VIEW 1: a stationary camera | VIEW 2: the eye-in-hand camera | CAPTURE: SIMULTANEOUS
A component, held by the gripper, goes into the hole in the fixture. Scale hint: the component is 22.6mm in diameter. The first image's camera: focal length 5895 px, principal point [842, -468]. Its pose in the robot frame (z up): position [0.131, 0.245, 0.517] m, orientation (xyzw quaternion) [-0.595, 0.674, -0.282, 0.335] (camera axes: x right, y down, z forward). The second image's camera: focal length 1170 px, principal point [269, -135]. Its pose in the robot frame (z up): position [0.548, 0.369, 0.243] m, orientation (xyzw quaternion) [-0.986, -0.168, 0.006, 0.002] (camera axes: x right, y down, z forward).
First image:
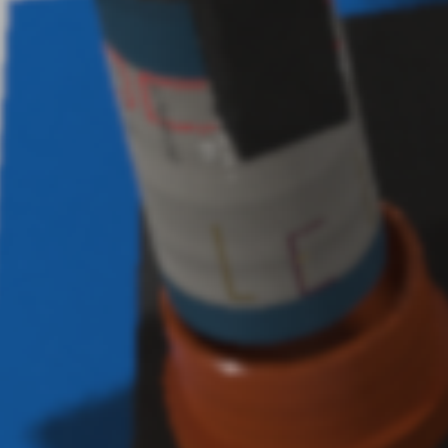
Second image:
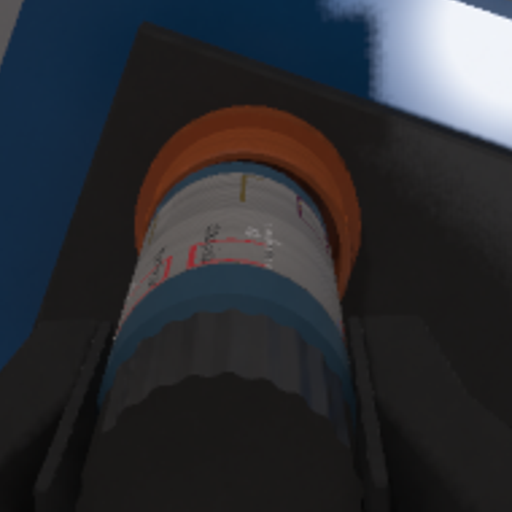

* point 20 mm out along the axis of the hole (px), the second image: [238, 316]
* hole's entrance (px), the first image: [290, 275]
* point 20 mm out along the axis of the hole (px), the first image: [255, 134]
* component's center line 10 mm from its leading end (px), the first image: [262, 205]
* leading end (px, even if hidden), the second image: [237, 248]
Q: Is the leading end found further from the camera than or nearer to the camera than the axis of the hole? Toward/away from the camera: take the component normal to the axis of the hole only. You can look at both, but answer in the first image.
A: nearer
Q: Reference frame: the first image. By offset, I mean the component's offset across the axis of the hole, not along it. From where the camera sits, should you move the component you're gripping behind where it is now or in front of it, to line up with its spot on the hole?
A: Behind
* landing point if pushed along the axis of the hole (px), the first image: [281, 286]
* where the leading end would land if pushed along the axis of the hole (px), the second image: [237, 244]
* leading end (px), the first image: [278, 276]
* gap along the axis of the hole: 1.4 mm
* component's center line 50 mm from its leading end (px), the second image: [224, 455]
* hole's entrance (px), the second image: [244, 255]
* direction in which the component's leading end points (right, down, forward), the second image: [-0.01, -0.01, 1.00]
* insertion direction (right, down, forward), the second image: [0.01, 0.01, 1.00]
